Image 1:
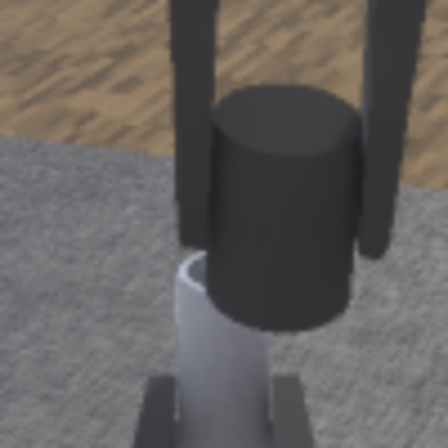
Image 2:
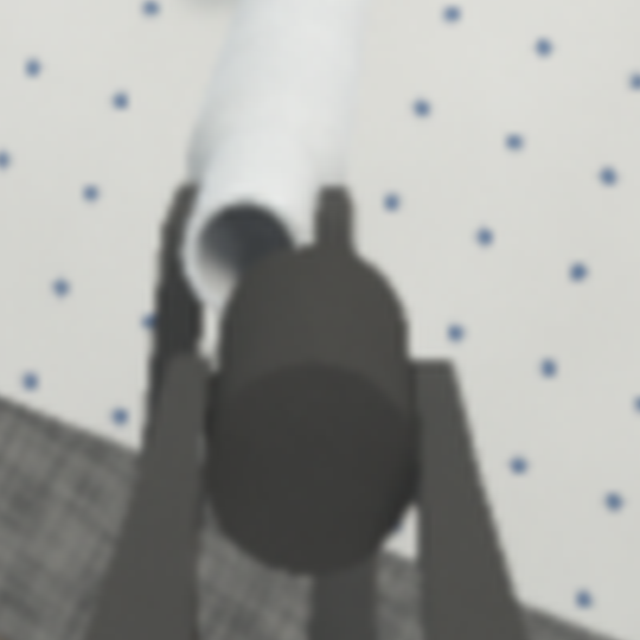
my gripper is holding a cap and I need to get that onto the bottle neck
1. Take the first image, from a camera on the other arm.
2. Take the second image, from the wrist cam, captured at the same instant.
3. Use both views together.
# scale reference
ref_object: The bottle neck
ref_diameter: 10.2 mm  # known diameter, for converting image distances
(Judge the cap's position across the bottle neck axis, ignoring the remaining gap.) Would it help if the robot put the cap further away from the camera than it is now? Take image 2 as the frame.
No
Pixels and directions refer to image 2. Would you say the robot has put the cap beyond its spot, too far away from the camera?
Yes
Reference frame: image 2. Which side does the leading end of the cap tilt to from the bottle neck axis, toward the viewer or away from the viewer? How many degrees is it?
5° toward
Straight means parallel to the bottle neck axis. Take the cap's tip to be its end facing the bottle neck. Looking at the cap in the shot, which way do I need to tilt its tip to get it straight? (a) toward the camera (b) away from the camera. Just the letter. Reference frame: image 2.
b
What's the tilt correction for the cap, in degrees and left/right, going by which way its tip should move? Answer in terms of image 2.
4° right
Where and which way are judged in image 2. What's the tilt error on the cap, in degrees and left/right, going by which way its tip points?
4° left
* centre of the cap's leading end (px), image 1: [277, 289]
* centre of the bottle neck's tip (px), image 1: [223, 270]
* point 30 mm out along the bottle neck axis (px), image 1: [223, 3]
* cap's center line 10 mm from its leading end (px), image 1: [282, 202]
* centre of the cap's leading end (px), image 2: [313, 338]
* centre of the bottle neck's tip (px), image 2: [245, 253]
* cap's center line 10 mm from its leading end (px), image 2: [312, 401]
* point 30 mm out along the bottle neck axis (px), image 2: [207, 407]
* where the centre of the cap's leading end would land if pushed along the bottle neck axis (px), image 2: [314, 333]
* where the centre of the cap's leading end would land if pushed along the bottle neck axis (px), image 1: [277, 298]
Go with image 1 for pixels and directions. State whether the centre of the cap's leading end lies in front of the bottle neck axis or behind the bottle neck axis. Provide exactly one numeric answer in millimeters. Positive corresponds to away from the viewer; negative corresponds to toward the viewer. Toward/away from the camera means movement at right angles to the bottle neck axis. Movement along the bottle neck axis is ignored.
-6
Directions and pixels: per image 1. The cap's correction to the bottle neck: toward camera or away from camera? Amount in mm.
Away from camera, 6 mm.
